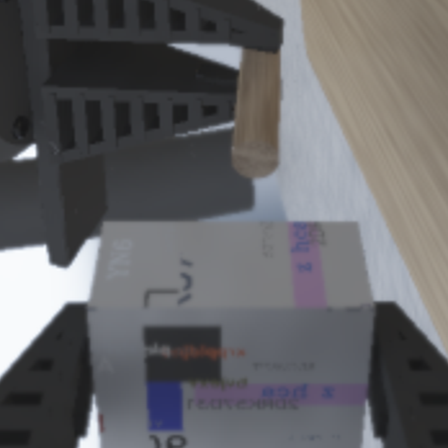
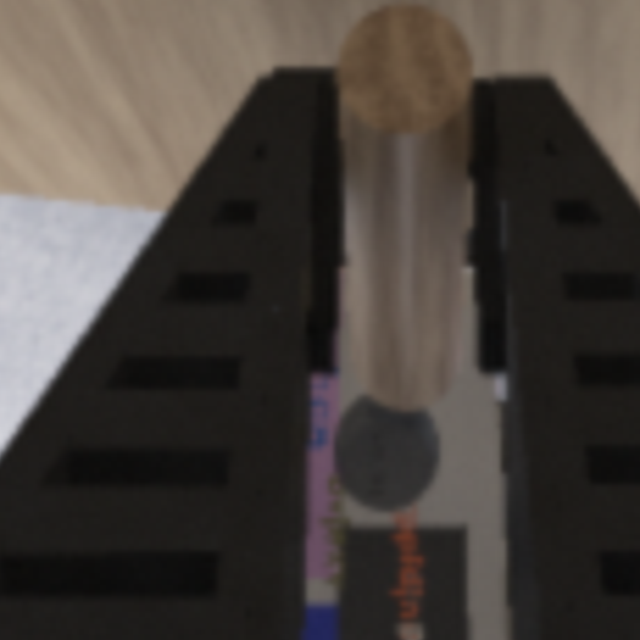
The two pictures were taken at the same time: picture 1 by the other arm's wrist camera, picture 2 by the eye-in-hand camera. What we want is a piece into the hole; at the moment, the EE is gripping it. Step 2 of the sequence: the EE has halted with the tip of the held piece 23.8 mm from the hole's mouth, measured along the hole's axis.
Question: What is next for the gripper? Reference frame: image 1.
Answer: Swing the piece's tail end 3° to the left, pivoting on its tip. Move the piece 2 mm further from the camera. Then push it straight in.
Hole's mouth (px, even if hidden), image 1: [258, 270]
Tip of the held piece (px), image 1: [255, 159]
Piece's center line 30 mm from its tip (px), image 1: [260, 66]
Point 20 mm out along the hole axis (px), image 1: [255, 182]
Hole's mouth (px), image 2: [386, 448]
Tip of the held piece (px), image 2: [406, 349]
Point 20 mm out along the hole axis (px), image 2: [383, 368]
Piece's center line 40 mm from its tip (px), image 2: [405, 88]
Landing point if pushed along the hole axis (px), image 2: [407, 446]
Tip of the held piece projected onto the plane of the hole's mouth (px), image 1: [259, 261]

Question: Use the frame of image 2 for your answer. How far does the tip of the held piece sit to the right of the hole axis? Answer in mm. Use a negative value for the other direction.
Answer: 2

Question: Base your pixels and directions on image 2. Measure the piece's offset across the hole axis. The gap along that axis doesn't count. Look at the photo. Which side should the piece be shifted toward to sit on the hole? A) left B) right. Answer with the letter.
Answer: A
